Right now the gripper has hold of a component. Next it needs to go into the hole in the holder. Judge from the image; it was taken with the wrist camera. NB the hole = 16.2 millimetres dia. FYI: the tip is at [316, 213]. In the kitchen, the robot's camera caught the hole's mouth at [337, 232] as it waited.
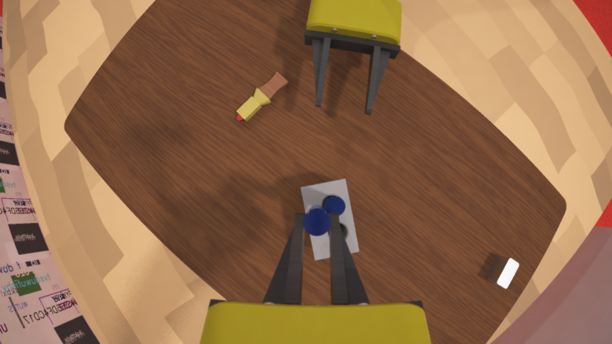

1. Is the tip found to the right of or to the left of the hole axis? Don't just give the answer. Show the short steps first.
Tip at [316, 213], hole at [337, 232]
Gap along the axis ≈ 26.5 mm
Pushed straight in, it lands at [316, 212]
Its miss has a component of 20.9 px to the left
Scale that way ≈ 1.21 px/mm
Offset = 20.9 / 1.21 = 17.3 mm
Answer: Left

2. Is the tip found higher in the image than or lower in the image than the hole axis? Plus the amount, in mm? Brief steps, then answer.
Tip at [316, 213], hole at [337, 232]
Gap along the axis ≈ 26.5 mm
Pushed straight in, it lands at [316, 212]
Its miss has a component of 20.2 px toward the top of the picture
Scale that way ≈ 1.2 px/mm
Offset = 20.2 / 1.2 = 16.8 mm
Answer: Higher, 16.8 mm
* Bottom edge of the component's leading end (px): [316, 222]
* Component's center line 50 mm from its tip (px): [316, 218]
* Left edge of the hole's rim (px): [327, 232]
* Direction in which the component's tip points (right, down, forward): [0.03, 0.09, 1.00]
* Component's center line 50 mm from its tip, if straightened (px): [316, 218]
